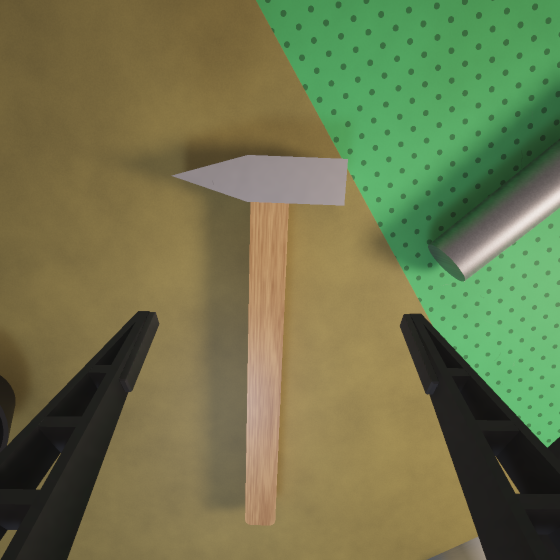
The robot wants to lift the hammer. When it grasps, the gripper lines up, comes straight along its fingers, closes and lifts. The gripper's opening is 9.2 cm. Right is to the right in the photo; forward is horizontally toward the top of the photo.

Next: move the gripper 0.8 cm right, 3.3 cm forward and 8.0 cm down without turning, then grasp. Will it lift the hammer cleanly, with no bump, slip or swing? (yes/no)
no

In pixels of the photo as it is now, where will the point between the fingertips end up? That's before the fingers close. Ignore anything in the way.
[293, 218]

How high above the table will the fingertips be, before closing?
2.4 cm
